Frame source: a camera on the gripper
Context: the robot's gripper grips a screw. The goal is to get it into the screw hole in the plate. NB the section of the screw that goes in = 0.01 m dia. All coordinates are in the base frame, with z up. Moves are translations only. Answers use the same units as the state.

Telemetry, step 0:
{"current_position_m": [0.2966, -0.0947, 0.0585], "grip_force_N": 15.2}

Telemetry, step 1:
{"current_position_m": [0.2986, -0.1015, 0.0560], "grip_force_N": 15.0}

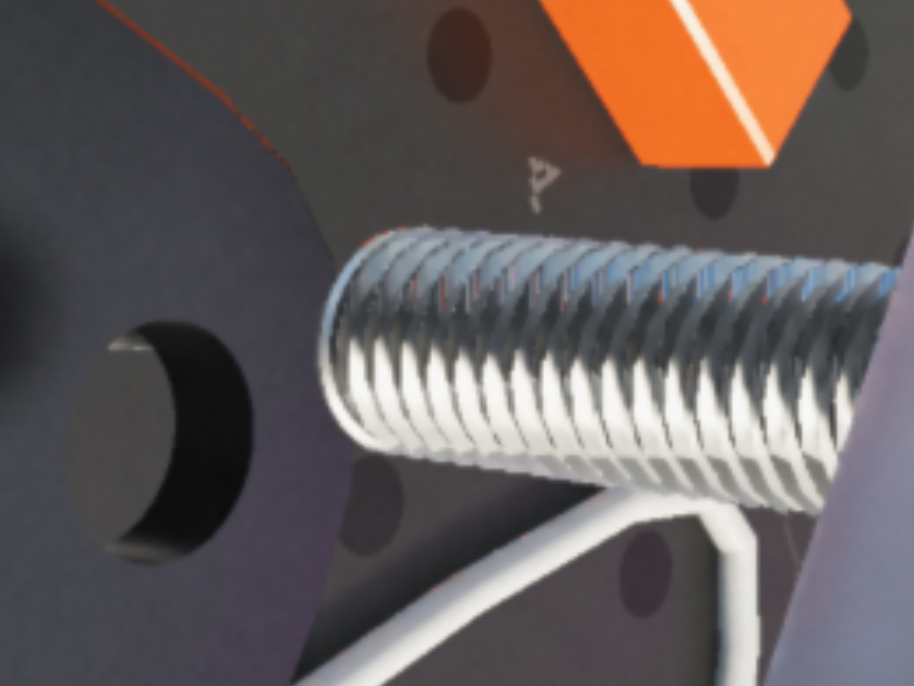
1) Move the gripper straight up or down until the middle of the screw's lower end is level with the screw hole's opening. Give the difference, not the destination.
[0.0000, 0.0000, -0.0140]

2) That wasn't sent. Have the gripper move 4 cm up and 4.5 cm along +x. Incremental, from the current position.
[0.0450, 0.0000, 0.0400]

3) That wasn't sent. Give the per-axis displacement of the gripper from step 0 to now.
[0.0020, -0.0068, -0.0025]
